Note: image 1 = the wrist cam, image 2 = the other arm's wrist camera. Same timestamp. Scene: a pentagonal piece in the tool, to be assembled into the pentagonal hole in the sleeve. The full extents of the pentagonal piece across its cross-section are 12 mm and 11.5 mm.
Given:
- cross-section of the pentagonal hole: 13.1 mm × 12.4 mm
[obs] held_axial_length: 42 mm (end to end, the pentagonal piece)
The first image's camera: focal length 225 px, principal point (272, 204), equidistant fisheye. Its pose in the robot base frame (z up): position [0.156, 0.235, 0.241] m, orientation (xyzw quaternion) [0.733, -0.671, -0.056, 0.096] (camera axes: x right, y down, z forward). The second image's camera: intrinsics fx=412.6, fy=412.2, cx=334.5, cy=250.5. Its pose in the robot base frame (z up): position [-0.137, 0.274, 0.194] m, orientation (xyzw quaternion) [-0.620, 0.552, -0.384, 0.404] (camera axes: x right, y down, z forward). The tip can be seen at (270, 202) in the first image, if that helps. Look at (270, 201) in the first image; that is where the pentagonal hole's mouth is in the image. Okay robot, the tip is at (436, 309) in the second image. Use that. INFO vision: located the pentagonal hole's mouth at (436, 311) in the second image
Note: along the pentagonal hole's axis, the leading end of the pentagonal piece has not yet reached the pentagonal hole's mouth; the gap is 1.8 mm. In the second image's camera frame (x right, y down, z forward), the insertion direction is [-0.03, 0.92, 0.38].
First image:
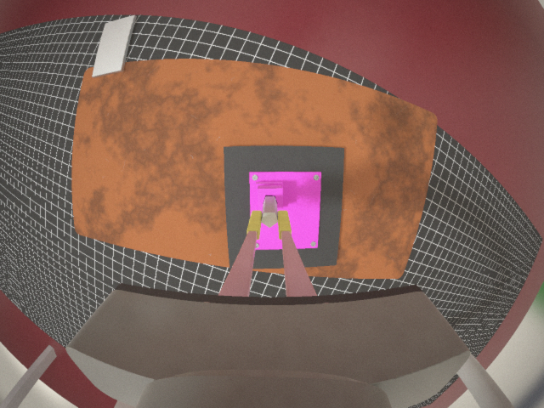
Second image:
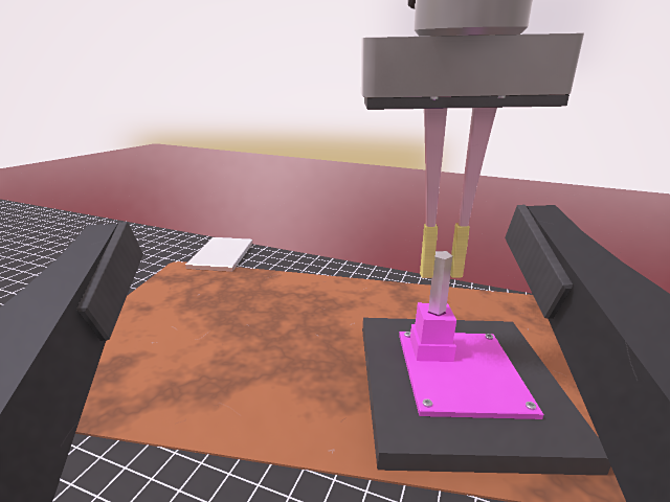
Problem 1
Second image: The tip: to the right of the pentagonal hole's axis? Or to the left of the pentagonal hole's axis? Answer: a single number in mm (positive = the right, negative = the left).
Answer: 0
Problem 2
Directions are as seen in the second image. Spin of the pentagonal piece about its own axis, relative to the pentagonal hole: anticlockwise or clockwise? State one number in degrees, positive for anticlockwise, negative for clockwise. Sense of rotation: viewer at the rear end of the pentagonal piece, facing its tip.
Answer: 0.0
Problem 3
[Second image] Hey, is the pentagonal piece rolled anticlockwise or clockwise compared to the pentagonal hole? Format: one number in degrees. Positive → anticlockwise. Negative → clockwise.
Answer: 0.0
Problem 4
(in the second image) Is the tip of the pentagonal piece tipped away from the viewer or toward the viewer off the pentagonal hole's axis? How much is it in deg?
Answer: 4.9° away
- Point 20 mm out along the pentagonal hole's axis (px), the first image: (271, 206)
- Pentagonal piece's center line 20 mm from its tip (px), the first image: (269, 209)
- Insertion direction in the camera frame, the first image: [-0.05, -0.22, 0.98]
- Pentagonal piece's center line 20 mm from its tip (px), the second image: (439, 284)
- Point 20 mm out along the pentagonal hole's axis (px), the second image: (440, 285)
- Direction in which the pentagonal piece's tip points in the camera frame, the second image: [0.02, 0.89, 0.45]
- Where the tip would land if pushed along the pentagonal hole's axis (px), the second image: (436, 311)
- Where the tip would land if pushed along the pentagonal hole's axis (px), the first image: (269, 201)
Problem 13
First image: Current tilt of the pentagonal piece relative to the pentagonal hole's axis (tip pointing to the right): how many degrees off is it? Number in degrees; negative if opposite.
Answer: 2.7
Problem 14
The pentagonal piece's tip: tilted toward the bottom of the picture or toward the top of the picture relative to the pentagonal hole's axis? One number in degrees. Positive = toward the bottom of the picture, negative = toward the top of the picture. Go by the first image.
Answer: -4.3
